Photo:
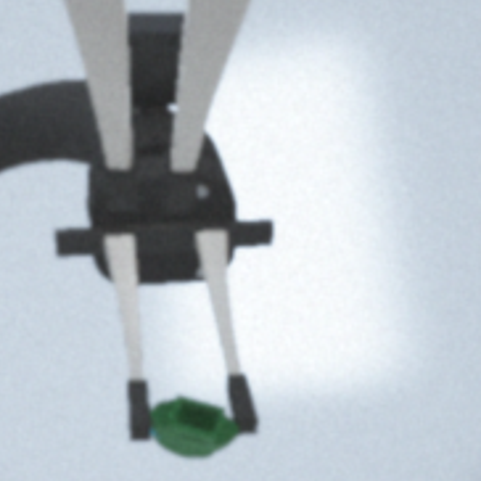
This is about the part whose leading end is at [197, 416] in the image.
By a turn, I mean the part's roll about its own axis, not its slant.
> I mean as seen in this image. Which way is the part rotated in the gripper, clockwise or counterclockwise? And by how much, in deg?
19° clockwise
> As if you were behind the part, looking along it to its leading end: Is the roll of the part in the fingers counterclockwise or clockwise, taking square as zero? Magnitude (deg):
19° counterclockwise
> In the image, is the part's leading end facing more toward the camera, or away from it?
Toward
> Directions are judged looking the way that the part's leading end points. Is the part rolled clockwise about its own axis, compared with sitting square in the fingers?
No
